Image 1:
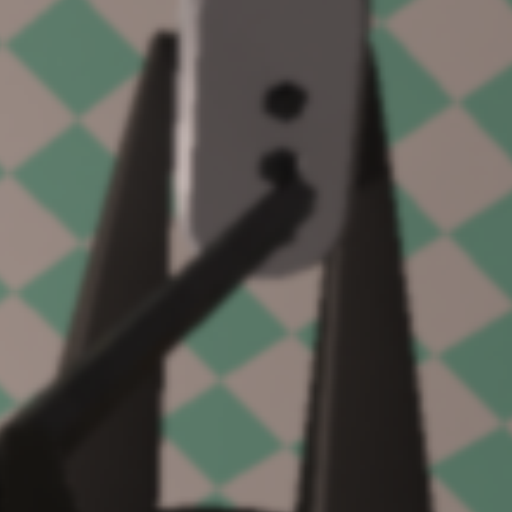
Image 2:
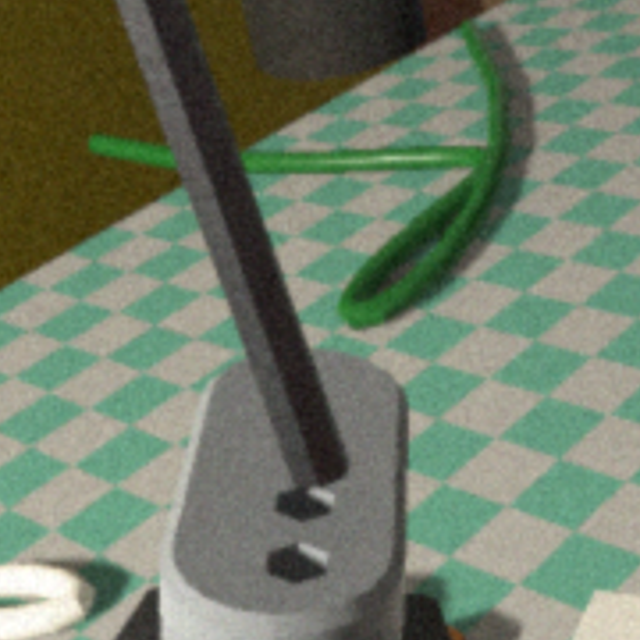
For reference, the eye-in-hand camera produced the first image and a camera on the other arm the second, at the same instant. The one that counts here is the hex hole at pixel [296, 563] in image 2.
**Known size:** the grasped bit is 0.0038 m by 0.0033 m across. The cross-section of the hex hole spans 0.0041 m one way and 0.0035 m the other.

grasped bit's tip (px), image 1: (297, 197)
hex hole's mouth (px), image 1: (275, 230)
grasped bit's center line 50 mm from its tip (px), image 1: (58, 419)
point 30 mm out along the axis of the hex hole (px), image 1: (302, 465)
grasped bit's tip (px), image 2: (324, 479)
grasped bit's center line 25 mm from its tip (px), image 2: (181, 82)
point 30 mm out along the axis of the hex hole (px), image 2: (302, 69)
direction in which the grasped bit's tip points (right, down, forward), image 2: [0.30, 0.93, 0.21]
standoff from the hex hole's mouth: 2.6 mm
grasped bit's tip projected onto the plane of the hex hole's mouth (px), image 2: (323, 515)
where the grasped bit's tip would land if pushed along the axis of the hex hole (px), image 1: (294, 180)

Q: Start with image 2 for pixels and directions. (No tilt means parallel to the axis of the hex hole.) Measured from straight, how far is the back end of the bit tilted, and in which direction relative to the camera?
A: 17°, away from the camera

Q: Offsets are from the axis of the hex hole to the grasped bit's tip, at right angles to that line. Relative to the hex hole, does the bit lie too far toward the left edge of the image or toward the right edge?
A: It lies too far toward the right edge.

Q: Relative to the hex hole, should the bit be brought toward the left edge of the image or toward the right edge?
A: It should be brought toward the left edge.

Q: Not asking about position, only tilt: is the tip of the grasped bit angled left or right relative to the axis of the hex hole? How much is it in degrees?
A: right, 20 deg

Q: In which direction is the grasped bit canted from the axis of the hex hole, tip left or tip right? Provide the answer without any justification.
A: right

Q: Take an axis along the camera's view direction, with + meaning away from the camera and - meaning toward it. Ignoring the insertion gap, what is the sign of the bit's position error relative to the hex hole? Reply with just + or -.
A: +

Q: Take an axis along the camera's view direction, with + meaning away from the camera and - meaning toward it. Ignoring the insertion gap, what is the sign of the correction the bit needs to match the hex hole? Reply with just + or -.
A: -
